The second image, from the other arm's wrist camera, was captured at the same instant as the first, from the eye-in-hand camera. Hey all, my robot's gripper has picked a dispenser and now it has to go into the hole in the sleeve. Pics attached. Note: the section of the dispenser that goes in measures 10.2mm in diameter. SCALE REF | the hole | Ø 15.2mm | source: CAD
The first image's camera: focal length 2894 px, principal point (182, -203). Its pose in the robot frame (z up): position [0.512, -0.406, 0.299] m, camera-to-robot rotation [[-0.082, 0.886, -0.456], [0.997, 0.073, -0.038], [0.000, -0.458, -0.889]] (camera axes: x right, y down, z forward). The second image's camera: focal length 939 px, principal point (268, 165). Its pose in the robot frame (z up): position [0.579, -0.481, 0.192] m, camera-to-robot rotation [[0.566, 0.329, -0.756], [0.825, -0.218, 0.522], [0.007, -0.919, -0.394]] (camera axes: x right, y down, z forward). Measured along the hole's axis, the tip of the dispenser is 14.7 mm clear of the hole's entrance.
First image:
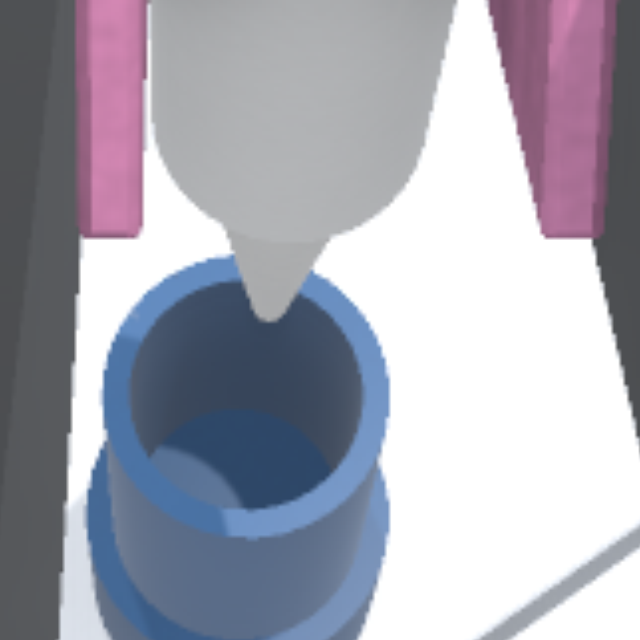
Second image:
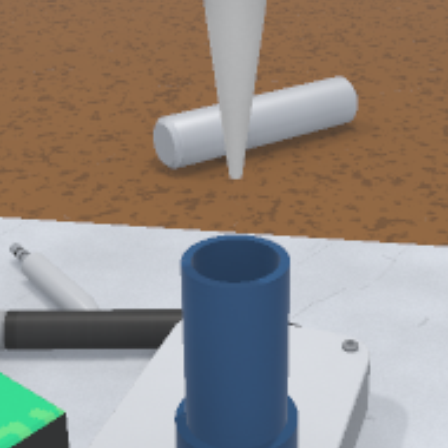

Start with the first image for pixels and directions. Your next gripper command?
It's lined up and straight, so push it straight in.

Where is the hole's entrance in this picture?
(246, 392)

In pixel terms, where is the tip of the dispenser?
(269, 304)

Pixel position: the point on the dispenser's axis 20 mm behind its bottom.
(281, 193)

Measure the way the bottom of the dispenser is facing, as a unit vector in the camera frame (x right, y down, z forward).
[0.00, 0.46, 0.89]

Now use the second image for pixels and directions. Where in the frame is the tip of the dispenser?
(235, 176)

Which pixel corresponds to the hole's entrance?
(235, 259)

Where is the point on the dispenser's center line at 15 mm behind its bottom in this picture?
(235, 90)

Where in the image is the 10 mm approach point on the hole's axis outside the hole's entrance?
(235, 206)

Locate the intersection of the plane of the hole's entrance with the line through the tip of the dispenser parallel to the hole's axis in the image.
(236, 255)

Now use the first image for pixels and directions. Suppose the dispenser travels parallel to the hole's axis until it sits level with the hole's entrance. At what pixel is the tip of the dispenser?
(263, 373)
